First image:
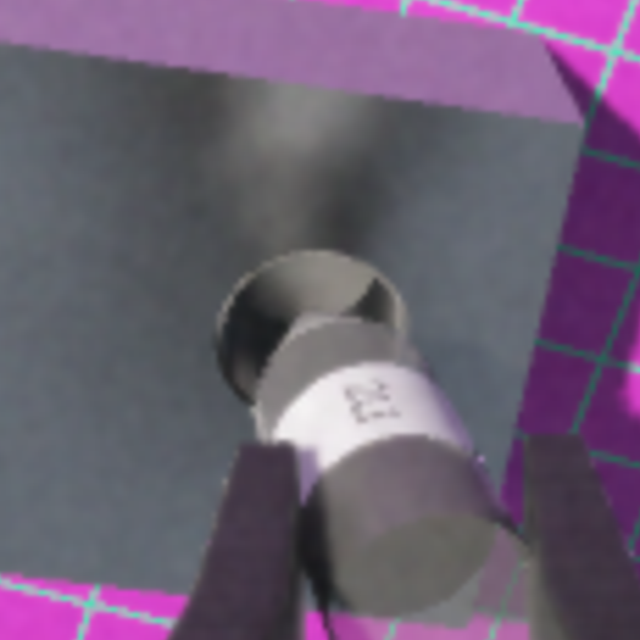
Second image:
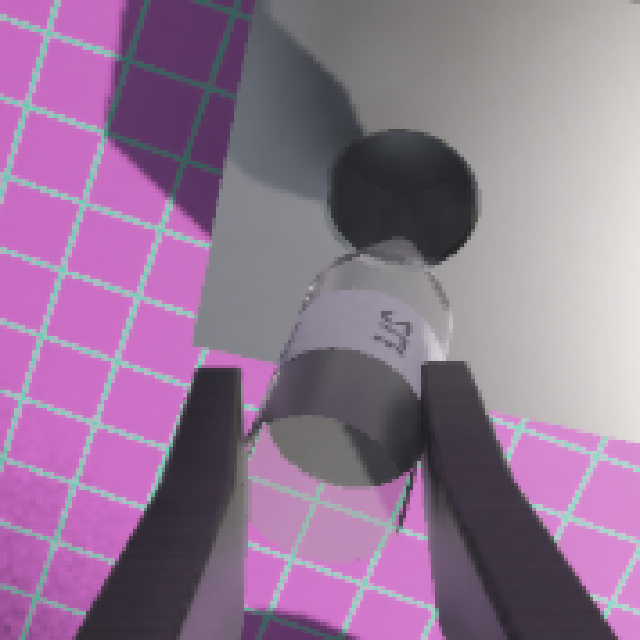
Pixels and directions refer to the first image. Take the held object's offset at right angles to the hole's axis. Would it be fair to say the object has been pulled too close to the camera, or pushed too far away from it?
pulled

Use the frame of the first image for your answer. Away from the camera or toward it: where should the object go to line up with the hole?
Away from it

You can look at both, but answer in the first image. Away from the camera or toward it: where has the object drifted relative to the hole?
Toward it

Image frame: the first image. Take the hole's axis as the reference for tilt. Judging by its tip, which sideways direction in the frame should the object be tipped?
Right
